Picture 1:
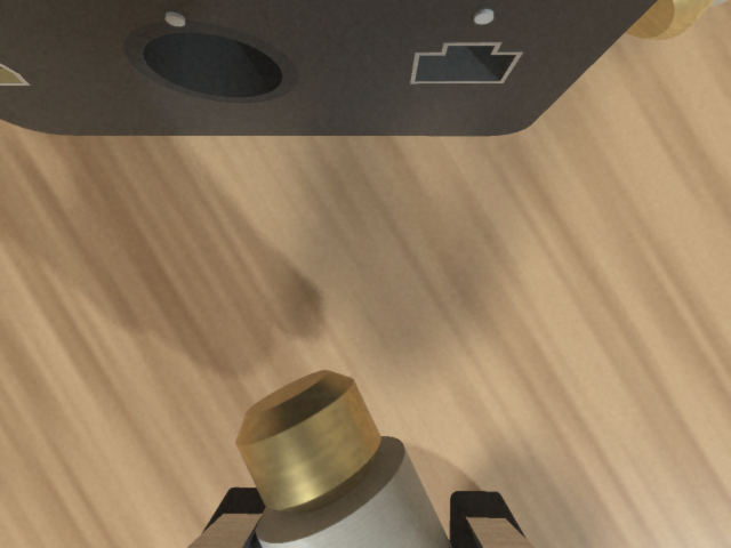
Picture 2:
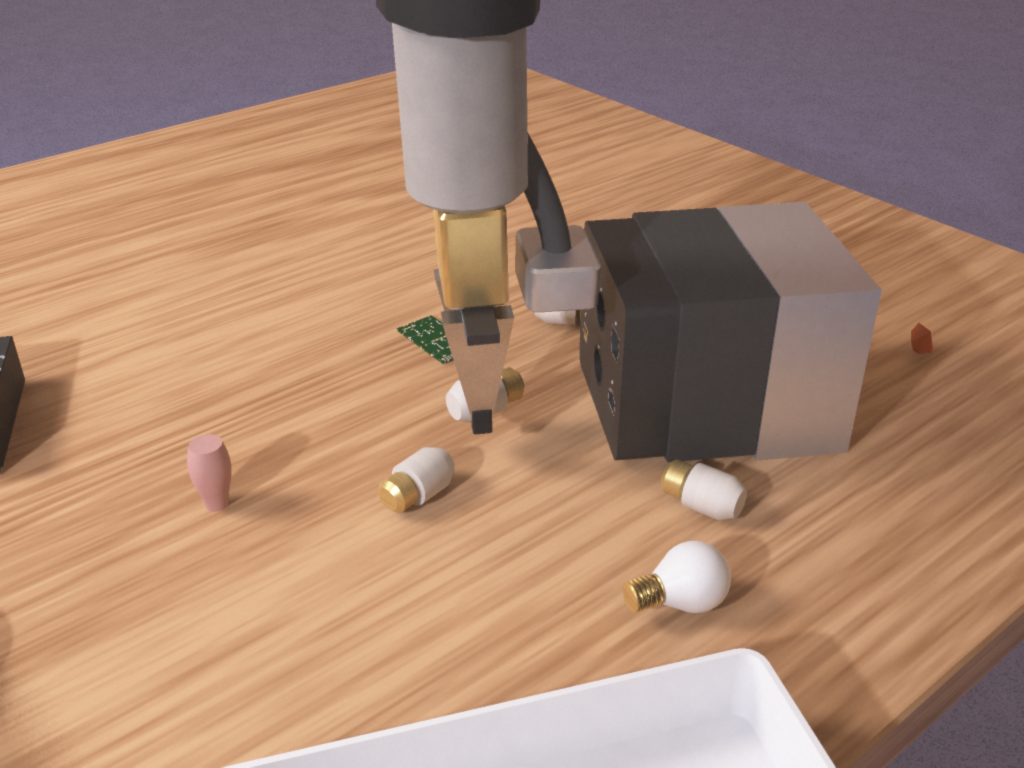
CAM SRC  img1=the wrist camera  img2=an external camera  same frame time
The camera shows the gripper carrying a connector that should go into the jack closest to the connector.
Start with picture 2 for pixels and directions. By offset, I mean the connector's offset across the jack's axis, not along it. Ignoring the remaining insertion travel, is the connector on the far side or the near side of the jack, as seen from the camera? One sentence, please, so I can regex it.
It is on the near side.
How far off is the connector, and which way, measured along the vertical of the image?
5 mm toward the bottom
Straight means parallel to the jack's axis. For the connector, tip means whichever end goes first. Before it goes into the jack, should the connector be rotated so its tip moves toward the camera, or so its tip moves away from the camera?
It should be rotated so its tip moves toward the camera.
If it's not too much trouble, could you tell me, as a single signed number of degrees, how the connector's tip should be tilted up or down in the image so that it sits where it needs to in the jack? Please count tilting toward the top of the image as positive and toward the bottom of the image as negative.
-14°
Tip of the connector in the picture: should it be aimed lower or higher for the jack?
lower
